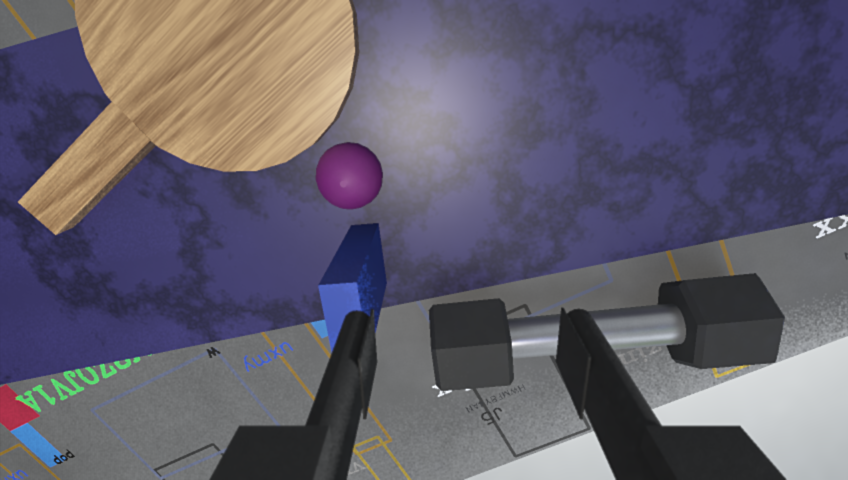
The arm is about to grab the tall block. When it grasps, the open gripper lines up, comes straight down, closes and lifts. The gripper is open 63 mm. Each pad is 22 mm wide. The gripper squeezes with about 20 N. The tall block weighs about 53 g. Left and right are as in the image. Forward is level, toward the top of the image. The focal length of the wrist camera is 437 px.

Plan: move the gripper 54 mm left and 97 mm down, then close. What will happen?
It's held firmly, and lifts cleanly.
